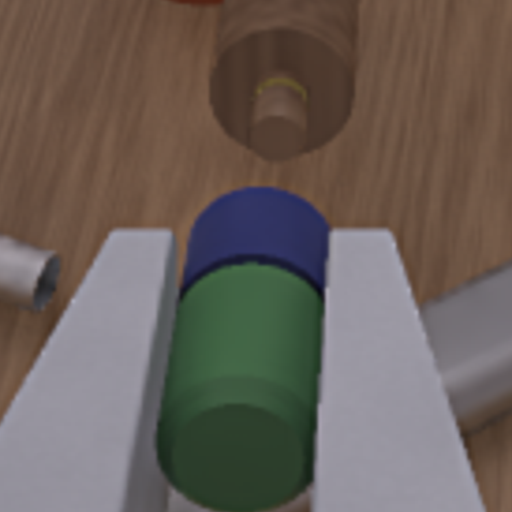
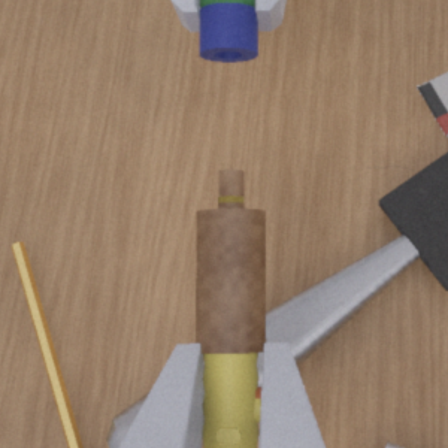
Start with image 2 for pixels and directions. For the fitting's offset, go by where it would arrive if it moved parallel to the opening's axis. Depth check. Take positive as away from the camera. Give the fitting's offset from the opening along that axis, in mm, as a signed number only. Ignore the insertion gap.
+3.6
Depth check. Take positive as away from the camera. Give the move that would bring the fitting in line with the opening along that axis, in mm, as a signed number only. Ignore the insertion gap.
-3.6
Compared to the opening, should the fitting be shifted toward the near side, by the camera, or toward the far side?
Toward the near side, 3.6 mm.
